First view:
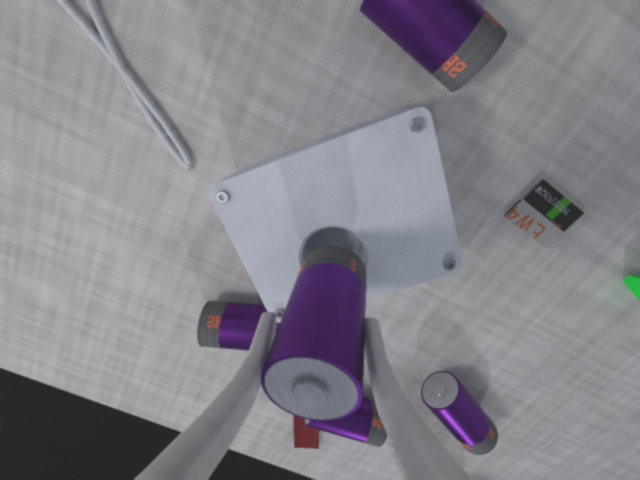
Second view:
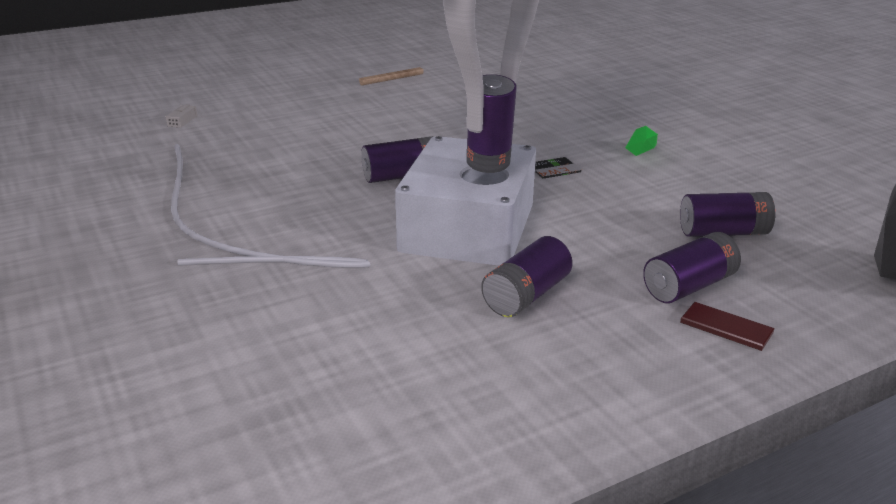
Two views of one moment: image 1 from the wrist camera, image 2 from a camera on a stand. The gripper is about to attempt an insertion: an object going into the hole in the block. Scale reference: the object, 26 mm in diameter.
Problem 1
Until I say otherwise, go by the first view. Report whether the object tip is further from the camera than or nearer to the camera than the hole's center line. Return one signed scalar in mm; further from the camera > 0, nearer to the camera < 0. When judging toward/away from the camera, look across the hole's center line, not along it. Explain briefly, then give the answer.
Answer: The first view: tip at (333, 273), hole at (333, 257)
The second view: tip at (488, 161), hole at (484, 174)
Let g be the gap along the axis, d the offset away from the first view's camera, and s the offset to the right in the first view
s ≈ -0.1 mm
In the first view it looks 6.2 mm out along the axis: 0.45 g + 0.9 d = 6.2
In the second view it looks 7.7 mm out along the axis: 0.91 g - 0.2 d + 0.36 s = 7.7
Solving: g = 9.0 mm, d = 2.4 mm
Answer: 2.4
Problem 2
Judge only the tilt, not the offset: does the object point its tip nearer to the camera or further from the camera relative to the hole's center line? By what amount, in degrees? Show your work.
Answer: If it were straight, the object would be seen about 29° from end-on
It's seen about 36° from end-on
Its back end leans 36 - 29 = 7° further from the camera, so its tip points nearer to the camera
Answer: 7° nearer
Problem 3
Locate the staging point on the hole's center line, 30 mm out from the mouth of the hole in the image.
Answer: (334, 298)
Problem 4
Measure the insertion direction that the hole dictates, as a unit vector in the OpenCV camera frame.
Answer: [0.04, -0.37, 0.93]
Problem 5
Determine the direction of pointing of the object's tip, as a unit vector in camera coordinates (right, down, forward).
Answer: [0.16, -0.46, 0.87]
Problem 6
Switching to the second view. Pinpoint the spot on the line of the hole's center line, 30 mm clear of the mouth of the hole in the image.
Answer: (485, 126)
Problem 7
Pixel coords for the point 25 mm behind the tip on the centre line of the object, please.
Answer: (490, 124)
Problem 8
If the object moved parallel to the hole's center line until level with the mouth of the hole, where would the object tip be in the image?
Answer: (487, 175)
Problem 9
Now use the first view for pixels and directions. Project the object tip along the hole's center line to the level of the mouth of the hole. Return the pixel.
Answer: (333, 262)
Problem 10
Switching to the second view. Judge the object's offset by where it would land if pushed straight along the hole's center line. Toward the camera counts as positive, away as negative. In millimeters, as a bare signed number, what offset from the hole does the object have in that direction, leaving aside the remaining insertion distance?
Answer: 1.2
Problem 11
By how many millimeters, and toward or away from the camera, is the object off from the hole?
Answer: 1.2 mm toward the camera.
